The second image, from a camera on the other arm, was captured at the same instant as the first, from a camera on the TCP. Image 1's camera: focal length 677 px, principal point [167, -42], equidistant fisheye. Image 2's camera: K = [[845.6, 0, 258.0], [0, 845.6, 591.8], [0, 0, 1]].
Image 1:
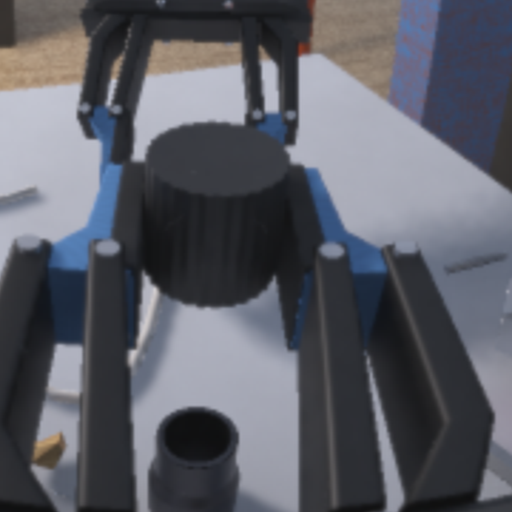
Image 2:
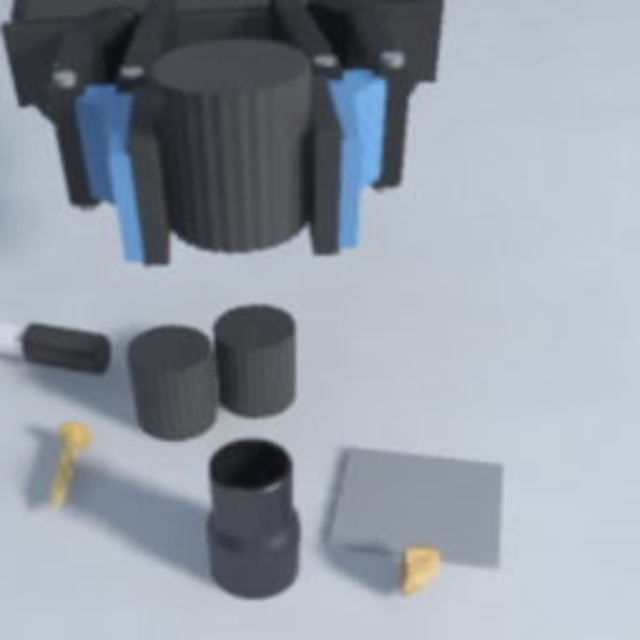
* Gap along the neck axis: 70.6 mm
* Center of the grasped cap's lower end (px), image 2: [239, 219]
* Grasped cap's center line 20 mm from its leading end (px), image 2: [233, 123]
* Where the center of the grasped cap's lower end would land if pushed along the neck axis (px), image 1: [197, 434]
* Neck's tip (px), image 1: [197, 436]
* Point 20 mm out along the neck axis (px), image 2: [247, 405]
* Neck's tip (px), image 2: [250, 463]
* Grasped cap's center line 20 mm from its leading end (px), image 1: [215, 195]
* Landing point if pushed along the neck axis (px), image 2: [250, 465]
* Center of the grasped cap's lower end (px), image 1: [210, 264]
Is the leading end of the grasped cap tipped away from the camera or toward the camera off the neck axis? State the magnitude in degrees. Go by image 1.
0.0°
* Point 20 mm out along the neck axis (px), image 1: [200, 397]
